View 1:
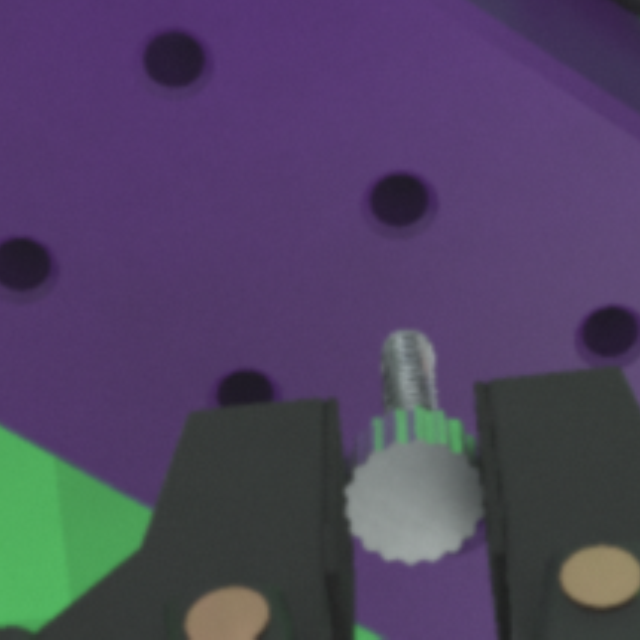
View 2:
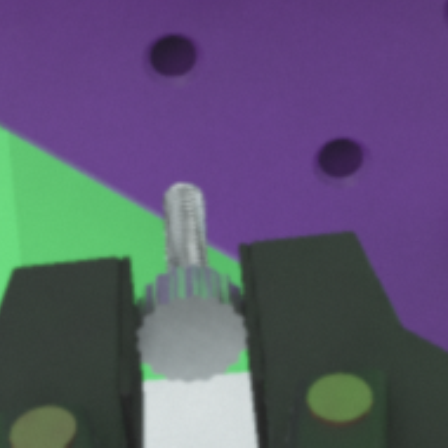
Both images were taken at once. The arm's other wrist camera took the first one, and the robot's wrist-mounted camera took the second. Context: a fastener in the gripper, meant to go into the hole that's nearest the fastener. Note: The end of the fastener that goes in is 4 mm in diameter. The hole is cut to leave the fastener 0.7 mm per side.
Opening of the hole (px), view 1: (399, 205)
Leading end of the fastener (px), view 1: (406, 351)
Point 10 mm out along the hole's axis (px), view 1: (403, 264)
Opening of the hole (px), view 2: (173, 60)
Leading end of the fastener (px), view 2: (183, 198)
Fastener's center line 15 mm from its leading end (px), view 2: (190, 309)
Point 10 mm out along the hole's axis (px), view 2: (176, 109)
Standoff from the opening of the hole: 24.2 mm
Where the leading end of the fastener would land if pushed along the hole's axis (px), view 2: (175, 67)
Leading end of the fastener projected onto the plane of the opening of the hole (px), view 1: (397, 196)
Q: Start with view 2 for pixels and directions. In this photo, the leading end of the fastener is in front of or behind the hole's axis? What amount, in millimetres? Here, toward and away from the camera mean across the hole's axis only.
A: Behind, 0.9 mm
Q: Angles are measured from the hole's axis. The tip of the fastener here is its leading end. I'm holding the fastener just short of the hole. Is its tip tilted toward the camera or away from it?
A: Toward the camera.
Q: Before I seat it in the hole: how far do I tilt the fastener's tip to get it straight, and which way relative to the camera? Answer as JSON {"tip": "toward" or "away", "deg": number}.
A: {"tip": "away", "deg": 2.0}
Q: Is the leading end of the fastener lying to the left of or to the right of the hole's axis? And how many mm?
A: Right, 0.1 mm
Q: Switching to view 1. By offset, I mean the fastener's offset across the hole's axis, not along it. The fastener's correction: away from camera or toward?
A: Away from the camera.
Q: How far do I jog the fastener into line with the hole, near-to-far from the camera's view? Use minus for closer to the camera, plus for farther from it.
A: +0.9 mm
